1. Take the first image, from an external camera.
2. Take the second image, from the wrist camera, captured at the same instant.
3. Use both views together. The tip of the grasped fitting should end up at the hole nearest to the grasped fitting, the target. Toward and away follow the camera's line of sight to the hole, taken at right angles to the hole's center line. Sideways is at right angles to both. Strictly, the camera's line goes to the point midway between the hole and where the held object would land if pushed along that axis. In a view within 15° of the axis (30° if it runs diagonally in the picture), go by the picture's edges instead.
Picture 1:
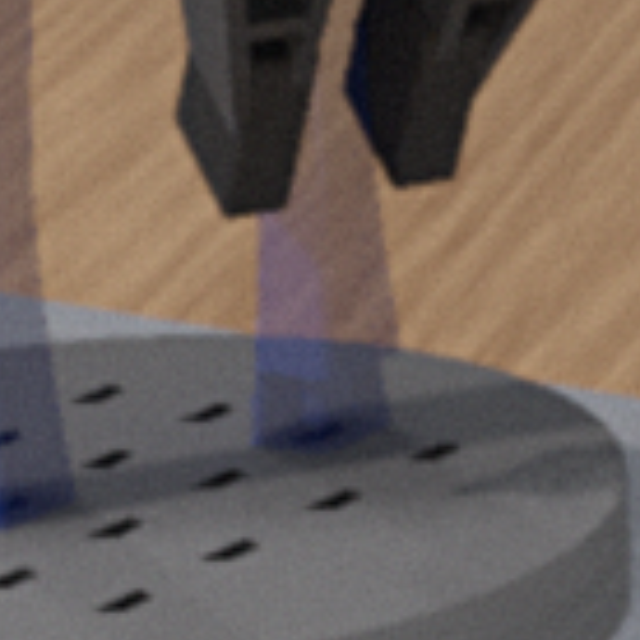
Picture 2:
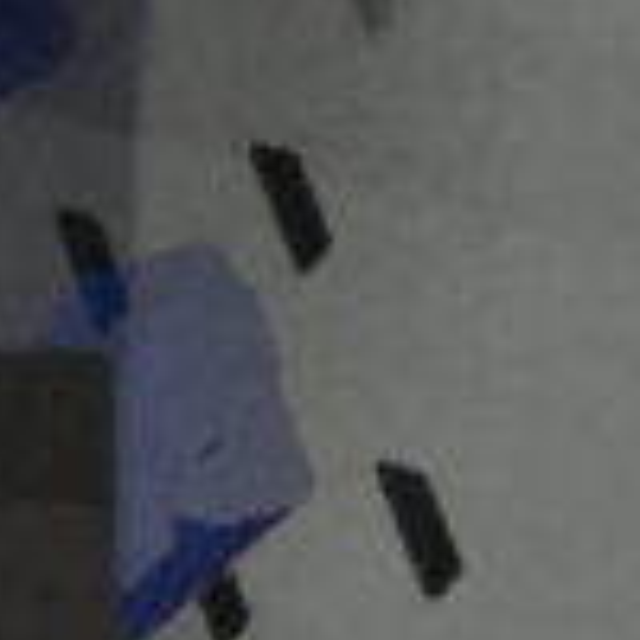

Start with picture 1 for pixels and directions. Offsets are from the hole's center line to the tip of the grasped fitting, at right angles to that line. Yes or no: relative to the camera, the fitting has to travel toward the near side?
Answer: No
